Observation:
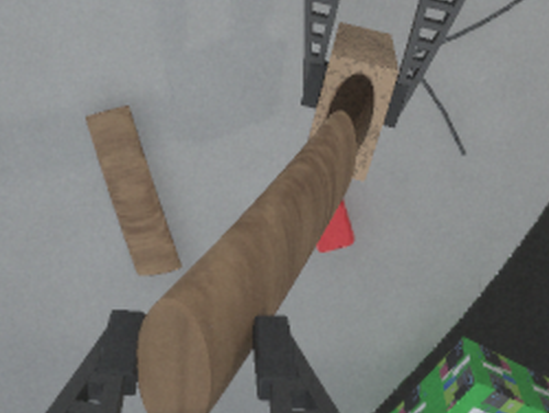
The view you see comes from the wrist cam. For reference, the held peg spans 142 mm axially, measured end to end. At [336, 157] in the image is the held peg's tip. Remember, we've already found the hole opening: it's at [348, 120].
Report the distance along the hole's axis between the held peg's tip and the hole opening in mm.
Hard to tell at this size: probably 15 to 42 mm. A closer look would settle it.
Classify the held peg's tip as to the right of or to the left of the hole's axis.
left
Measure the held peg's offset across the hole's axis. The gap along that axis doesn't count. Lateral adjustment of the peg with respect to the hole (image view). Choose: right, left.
Right
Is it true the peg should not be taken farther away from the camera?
Yes
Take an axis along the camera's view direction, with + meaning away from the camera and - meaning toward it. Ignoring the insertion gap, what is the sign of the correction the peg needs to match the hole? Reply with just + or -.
-
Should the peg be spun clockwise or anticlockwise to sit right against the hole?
clockwise
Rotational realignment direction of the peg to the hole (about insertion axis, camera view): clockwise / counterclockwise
clockwise
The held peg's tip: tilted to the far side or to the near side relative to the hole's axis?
far side
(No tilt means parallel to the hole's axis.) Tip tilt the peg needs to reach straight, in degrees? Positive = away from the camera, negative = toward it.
-3°
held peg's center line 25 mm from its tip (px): [321, 179]
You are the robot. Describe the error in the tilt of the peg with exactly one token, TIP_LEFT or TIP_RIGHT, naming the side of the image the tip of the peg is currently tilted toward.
TIP_RIGHT
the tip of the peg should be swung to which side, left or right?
left
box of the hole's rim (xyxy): [323, 73, 374, 164]
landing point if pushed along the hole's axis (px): [339, 134]
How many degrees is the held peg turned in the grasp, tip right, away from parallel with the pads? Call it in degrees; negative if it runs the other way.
24
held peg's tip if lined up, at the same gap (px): [346, 141]
